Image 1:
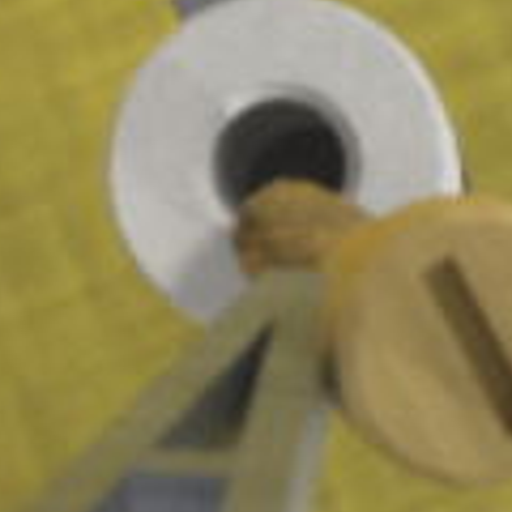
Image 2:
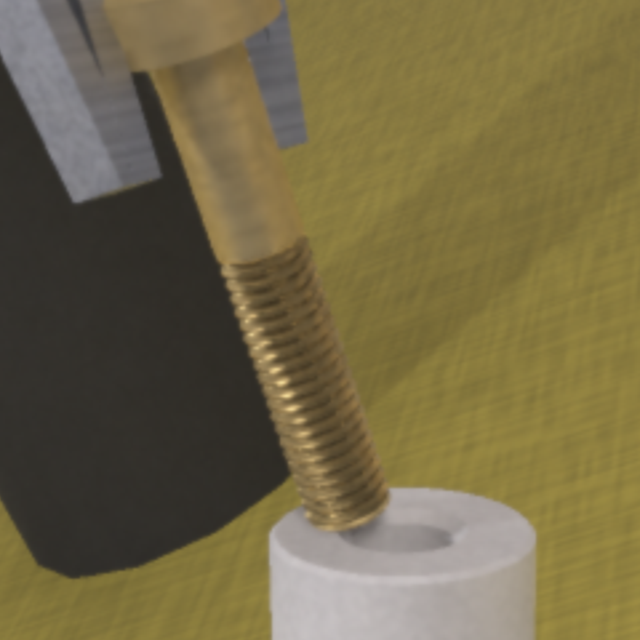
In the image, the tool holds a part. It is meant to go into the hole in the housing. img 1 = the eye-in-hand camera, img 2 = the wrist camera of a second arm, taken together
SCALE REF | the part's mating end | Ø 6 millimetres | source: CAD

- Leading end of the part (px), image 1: (287, 237)
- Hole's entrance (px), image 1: (277, 165)
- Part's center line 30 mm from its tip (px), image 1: (431, 320)
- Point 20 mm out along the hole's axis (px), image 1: (243, 141)
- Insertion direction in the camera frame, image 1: [0.00, 0.14, 0.99]
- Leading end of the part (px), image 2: (350, 509)
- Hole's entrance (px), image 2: (402, 529)
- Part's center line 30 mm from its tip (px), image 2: (209, 91)
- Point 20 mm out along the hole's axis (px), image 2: (400, 233)
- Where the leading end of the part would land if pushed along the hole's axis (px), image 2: (350, 523)
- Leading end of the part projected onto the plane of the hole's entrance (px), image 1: (289, 238)
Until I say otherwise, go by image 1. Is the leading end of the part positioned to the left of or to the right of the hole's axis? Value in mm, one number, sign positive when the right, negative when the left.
0.7
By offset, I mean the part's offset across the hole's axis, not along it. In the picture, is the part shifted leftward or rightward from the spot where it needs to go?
It's shifted rightward.
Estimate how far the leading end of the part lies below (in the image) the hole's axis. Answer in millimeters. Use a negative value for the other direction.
3.7
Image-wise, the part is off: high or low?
Low
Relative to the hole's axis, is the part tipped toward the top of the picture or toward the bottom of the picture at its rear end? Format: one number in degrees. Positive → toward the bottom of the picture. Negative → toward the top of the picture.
8.4
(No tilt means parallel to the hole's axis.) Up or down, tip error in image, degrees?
Up 8.4°
